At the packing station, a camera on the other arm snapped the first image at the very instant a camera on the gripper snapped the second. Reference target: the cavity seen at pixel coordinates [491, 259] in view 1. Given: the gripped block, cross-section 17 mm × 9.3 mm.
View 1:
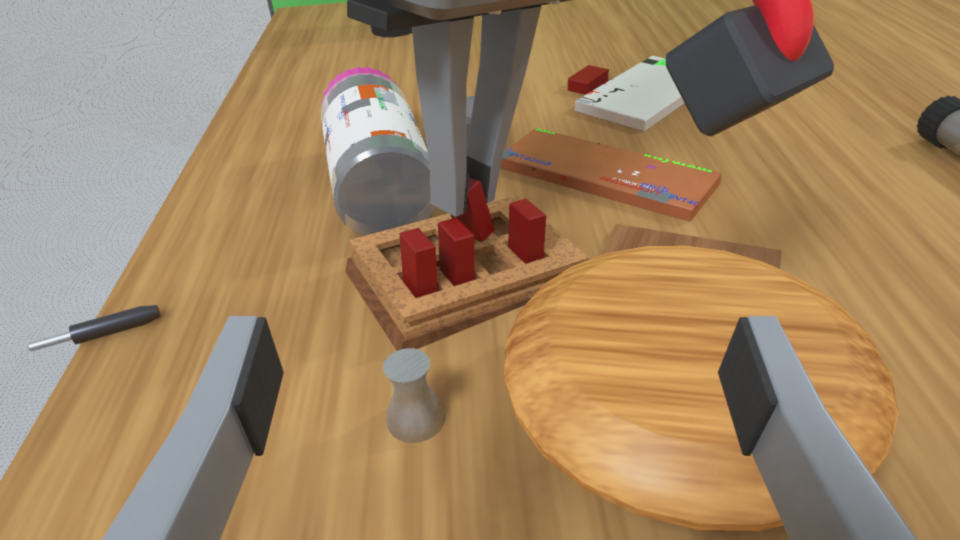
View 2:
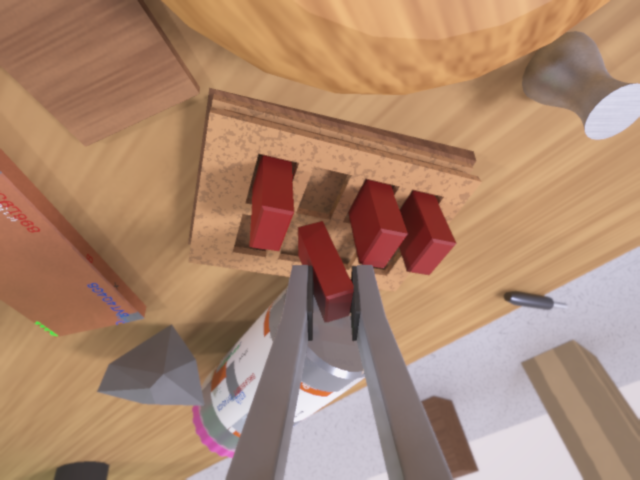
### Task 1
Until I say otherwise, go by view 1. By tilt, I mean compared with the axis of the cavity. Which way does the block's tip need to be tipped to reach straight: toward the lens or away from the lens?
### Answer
Toward the lens, by 7°.
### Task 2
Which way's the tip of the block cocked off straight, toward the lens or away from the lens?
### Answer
Away
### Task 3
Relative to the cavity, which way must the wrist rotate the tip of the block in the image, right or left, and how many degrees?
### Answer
Left, 14 degrees
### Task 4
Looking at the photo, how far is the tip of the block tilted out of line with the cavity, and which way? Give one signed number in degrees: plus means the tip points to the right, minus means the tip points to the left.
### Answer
14°
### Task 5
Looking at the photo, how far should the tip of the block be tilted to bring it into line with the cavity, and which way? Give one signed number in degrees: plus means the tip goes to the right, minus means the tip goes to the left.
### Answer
-14°
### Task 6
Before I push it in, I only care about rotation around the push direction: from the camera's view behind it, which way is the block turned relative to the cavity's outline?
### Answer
Counterclockwise
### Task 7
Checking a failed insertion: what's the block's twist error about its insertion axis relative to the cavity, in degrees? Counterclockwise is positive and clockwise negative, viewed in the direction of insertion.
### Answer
19°
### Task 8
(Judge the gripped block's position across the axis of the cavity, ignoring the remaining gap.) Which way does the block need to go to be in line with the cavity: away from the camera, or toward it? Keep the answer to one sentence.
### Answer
It needs to go toward the camera.
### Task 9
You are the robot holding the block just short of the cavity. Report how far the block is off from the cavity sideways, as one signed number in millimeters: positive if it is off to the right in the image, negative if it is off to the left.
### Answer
-7.6 mm
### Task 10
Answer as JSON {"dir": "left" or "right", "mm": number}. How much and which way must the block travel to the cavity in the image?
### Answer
{"dir": "right", "mm": 7.6}
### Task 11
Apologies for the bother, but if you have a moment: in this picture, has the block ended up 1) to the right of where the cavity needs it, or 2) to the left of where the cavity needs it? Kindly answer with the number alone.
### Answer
2
